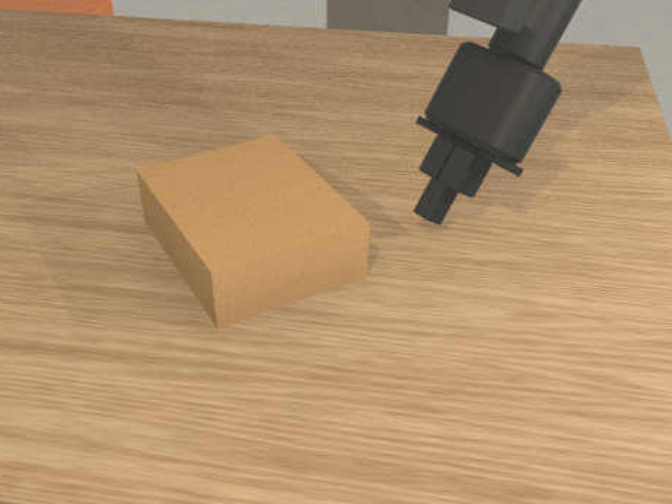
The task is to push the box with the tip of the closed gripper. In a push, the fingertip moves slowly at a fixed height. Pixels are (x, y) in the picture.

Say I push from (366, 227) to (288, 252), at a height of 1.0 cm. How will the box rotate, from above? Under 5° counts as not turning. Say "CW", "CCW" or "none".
CW
